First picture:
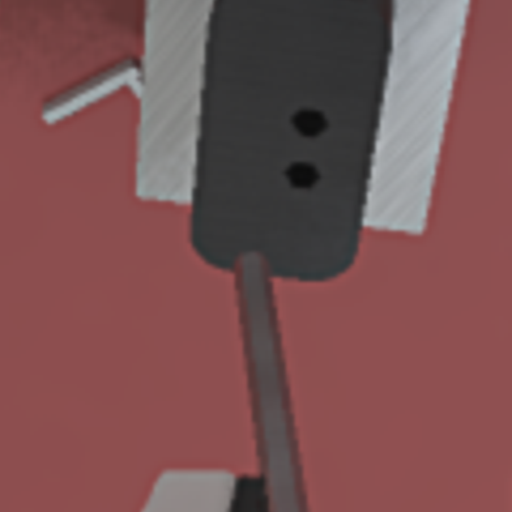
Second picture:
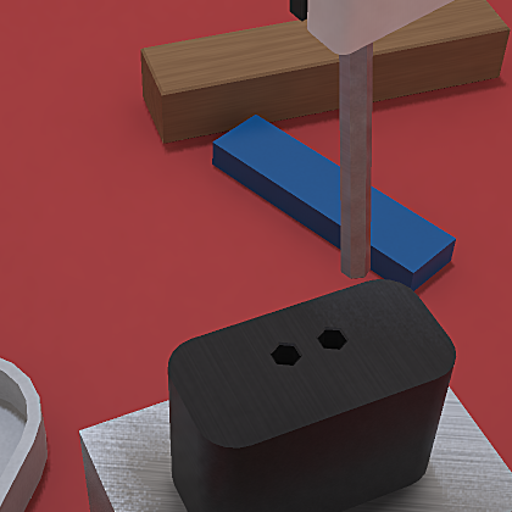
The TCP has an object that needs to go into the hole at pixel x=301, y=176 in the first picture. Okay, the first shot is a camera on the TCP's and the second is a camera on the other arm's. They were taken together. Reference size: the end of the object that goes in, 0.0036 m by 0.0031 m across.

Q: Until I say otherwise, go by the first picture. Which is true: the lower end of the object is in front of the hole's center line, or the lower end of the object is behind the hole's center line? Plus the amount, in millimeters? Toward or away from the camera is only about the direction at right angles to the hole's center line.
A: 0 mm

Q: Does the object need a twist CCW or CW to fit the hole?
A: It needs an 11° twist CW.

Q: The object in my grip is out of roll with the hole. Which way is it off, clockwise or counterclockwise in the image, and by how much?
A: Counterclockwise, by 11°.

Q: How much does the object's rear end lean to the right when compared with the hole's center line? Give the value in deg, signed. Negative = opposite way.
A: 11

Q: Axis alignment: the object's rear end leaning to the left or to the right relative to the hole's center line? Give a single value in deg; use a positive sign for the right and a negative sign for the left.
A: 11

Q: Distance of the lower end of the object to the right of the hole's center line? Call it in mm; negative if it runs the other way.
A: -4

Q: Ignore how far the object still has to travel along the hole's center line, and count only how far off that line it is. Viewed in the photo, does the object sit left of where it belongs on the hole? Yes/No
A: Yes
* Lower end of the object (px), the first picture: (250, 263)
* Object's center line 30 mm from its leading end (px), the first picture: (283, 490)
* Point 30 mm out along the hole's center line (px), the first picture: (276, 361)
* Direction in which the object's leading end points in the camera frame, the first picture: [-0.23, -0.56, 0.79]
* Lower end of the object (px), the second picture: (355, 271)
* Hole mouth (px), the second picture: (332, 338)
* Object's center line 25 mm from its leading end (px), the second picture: (355, 83)
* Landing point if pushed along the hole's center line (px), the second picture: (343, 359)
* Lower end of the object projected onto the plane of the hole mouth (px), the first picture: (267, 169)
